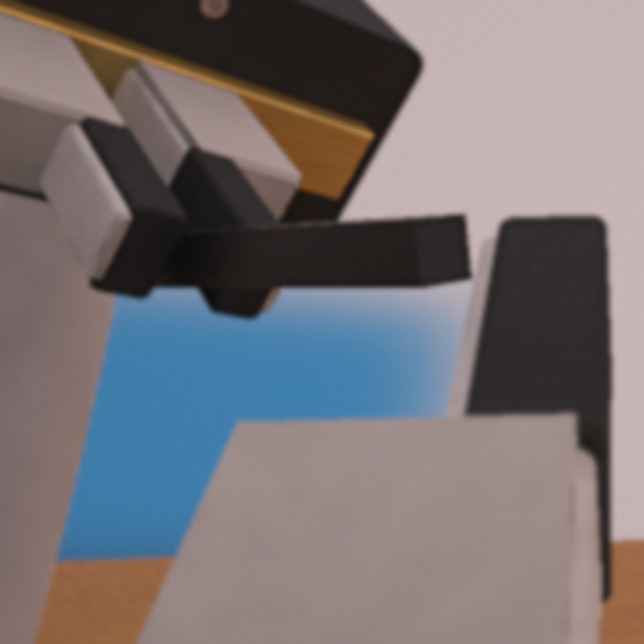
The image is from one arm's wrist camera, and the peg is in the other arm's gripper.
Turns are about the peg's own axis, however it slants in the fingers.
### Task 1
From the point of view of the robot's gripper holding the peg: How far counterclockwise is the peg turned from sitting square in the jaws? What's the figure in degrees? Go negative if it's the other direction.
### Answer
-18
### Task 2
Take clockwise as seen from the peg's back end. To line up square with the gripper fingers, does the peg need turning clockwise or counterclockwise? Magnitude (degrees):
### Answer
18 degrees counterclockwise
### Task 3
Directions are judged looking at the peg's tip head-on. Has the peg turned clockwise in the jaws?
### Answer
No
